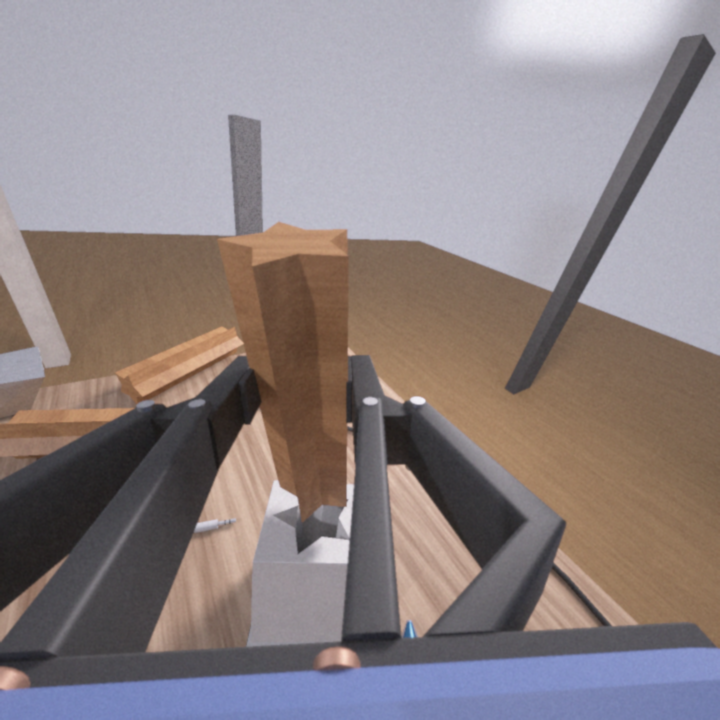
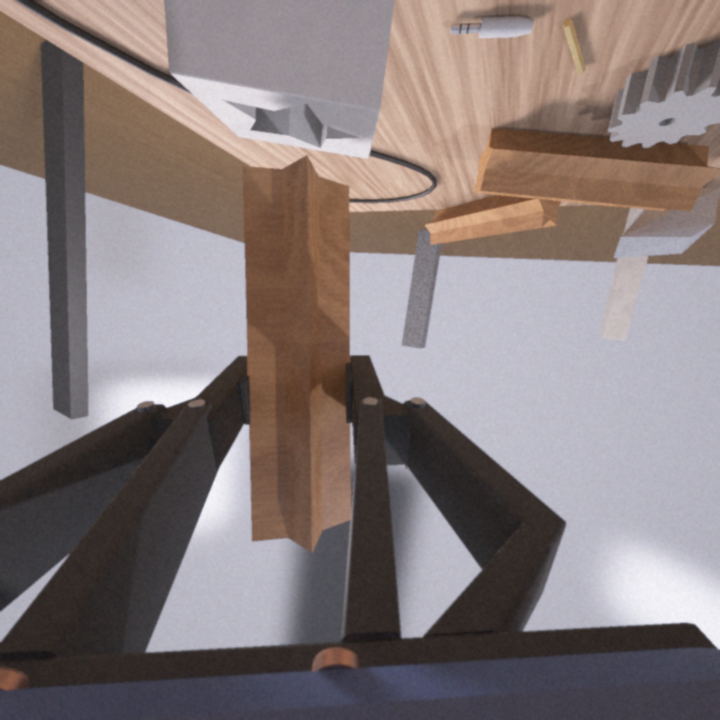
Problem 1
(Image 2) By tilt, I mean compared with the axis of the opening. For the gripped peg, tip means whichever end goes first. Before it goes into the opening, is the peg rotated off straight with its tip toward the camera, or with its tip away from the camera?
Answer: It's rotated with its tip away from the camera.
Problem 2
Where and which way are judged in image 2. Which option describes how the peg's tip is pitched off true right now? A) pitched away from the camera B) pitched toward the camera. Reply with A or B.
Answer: A
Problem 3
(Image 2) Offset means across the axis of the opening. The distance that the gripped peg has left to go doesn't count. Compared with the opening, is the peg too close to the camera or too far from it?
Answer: Too far
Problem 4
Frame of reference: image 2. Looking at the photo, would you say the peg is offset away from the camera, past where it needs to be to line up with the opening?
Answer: Yes
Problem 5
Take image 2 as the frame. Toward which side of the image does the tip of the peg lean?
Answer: Left
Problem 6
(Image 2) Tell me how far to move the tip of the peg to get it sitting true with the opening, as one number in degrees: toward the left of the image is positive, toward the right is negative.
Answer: -4°
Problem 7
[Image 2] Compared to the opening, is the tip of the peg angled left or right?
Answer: Left.
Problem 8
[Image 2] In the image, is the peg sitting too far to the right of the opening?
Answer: Yes
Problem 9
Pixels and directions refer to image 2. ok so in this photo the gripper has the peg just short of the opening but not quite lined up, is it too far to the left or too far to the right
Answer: too far to the right
